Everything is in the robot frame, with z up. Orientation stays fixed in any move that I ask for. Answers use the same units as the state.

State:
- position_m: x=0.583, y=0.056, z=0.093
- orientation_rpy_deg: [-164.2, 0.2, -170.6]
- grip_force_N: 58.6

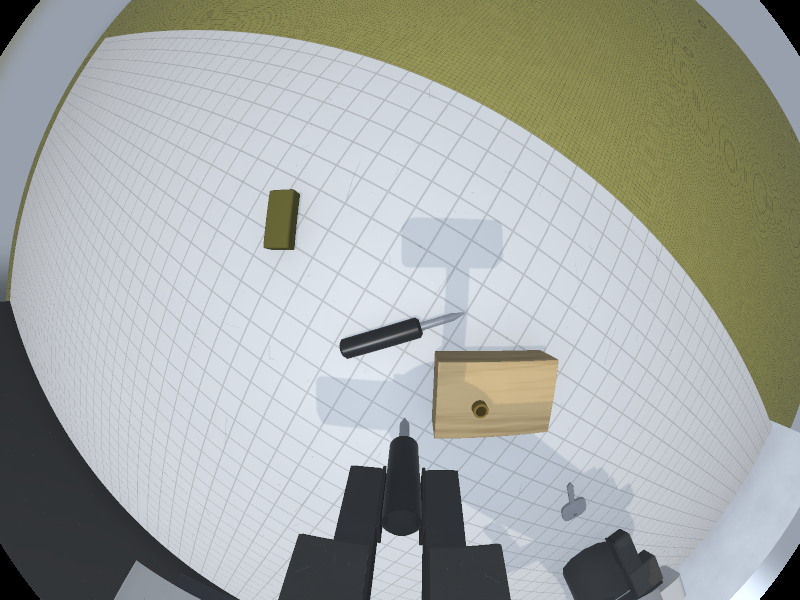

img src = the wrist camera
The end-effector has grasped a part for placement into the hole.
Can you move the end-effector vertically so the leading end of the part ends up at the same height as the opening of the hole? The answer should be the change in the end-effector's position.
x=0.000, y=0.000, z=0.000
